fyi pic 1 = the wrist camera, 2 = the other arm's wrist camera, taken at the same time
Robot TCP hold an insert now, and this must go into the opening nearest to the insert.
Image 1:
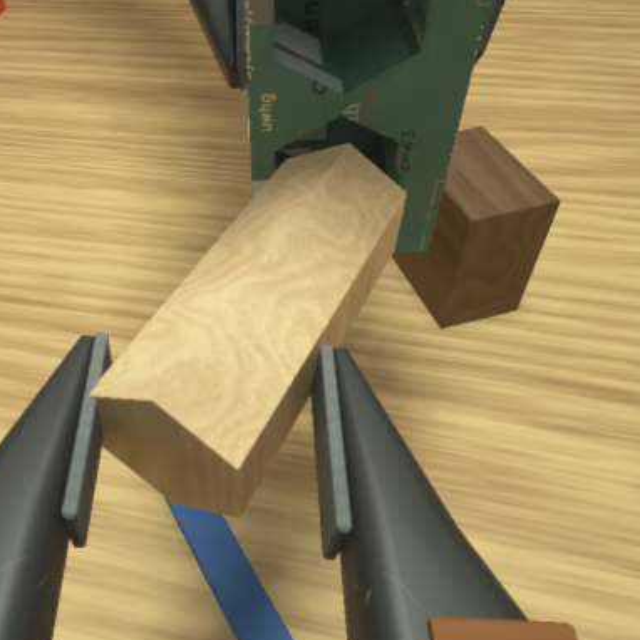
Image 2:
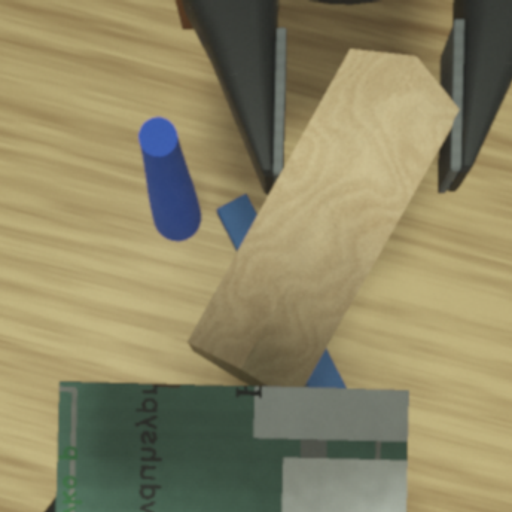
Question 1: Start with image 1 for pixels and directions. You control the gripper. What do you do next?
Tilt the insert's rear end 27° right and 8° away from the camera, pivoting on its tip. Then guide it straight in.
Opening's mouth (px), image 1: [336, 182]
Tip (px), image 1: [340, 205]
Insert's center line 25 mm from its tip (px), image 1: [290, 277]
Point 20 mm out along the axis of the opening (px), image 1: [345, 243]
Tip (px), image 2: [240, 375]
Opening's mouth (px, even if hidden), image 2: [240, 411]
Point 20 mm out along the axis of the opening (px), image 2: [242, 323]
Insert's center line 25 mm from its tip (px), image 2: [295, 279]
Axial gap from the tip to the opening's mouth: 0.8 cm
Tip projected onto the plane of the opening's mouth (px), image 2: [240, 411]
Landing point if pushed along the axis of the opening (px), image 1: [337, 181]
